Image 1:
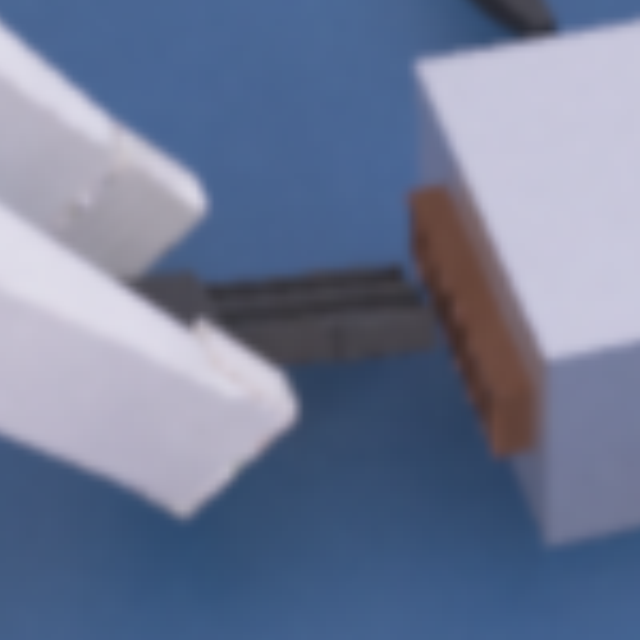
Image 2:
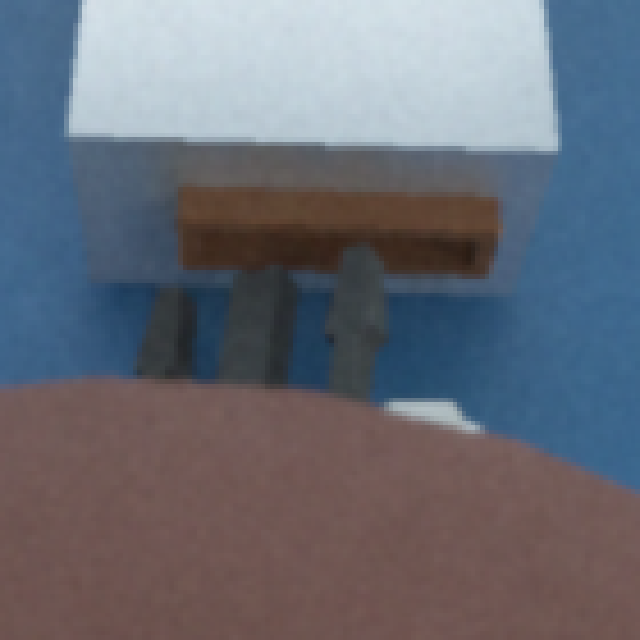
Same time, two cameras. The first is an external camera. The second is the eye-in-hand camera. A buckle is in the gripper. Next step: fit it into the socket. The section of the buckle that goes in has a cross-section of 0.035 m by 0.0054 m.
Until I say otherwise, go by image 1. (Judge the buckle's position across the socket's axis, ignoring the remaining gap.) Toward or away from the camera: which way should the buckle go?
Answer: Toward the camera
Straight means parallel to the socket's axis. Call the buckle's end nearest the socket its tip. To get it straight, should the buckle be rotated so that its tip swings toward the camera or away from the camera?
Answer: Away from the camera
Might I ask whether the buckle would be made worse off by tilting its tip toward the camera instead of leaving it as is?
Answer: Yes
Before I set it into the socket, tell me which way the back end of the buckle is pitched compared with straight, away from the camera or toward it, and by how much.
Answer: Away from the camera by 3°
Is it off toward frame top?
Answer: Yes
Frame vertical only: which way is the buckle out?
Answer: Toward the top
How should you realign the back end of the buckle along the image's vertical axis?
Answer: Tilt it down
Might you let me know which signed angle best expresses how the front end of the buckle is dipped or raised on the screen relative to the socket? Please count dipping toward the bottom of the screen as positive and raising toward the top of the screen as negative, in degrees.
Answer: +5°
